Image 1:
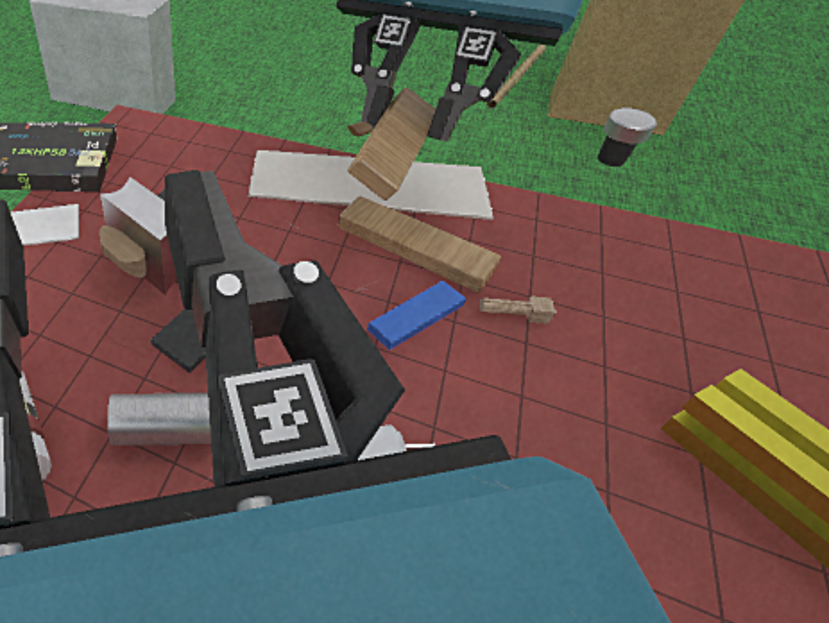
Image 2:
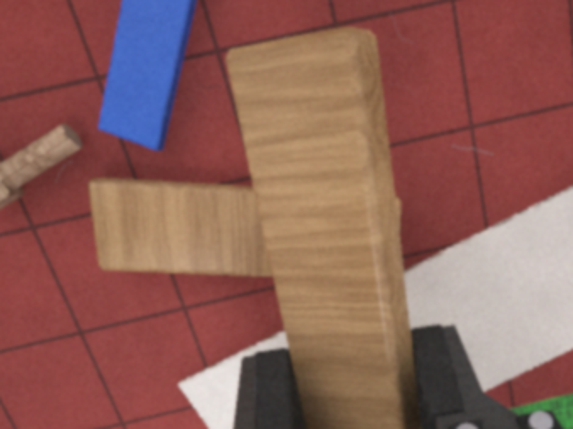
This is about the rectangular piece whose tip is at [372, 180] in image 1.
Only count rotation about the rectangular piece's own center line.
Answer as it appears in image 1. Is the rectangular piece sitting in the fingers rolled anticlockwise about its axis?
No
